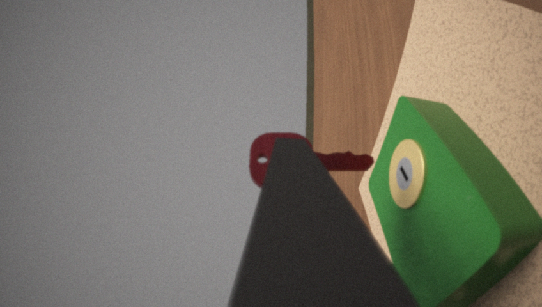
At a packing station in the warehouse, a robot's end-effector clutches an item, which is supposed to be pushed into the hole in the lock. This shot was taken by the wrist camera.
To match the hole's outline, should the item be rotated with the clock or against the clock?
against
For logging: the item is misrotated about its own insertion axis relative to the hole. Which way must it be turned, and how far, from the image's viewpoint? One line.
counterclockwise 20 degrees
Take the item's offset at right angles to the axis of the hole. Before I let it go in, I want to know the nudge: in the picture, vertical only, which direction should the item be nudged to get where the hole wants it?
Down
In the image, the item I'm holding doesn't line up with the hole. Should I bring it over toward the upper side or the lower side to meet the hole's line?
lower
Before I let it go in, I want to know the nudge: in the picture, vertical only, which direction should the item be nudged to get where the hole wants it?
Down
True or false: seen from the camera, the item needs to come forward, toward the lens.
False
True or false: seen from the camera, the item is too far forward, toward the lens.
True
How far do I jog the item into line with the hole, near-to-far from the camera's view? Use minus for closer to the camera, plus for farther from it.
+5.0 mm
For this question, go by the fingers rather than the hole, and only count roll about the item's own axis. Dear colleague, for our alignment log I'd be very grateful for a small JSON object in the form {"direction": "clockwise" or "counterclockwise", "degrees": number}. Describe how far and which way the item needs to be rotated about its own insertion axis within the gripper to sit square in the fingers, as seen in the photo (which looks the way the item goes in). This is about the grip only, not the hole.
{"direction": "counterclockwise", "degrees": 20}
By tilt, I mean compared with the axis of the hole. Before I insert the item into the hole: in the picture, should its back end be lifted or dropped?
Lifted
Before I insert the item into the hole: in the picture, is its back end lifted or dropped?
Dropped
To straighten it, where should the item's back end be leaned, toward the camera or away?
It should be leaned toward the camera.
